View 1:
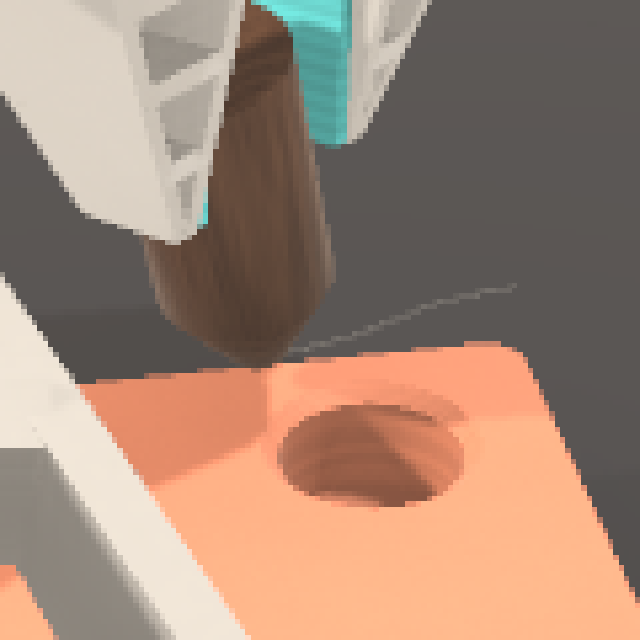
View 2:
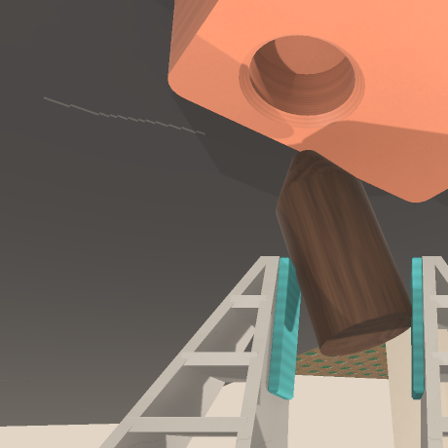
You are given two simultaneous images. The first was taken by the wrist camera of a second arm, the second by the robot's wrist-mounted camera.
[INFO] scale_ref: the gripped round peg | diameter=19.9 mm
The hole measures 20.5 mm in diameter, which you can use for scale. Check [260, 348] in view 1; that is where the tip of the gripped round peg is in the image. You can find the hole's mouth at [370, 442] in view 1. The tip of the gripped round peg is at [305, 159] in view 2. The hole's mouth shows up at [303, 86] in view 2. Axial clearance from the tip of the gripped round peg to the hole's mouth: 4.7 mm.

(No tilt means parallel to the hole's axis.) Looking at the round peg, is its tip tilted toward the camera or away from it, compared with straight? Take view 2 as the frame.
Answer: away
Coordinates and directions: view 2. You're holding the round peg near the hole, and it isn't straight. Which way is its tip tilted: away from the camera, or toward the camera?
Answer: away
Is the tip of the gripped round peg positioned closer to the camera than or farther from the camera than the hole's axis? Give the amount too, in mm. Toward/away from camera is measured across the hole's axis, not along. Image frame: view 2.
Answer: 17 mm farther
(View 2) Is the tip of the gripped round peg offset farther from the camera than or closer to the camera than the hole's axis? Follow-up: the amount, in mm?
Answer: 17 mm farther
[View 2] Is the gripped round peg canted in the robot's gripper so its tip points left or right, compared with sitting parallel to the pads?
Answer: left
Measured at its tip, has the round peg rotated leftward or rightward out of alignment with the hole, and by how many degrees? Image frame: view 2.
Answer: Leftward, 15°
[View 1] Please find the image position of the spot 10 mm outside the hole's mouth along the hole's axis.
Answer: [371, 367]
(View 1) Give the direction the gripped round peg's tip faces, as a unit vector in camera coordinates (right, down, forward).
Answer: [0.26, 0.67, 0.69]
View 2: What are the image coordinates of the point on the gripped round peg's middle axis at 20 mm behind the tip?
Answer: [332, 233]
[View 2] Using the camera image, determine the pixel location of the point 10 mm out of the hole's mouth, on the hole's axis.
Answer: [304, 128]
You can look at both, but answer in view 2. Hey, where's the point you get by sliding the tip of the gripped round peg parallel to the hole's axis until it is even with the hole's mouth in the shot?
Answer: [304, 142]
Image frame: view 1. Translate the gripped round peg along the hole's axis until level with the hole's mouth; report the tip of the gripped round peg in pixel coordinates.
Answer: [260, 382]
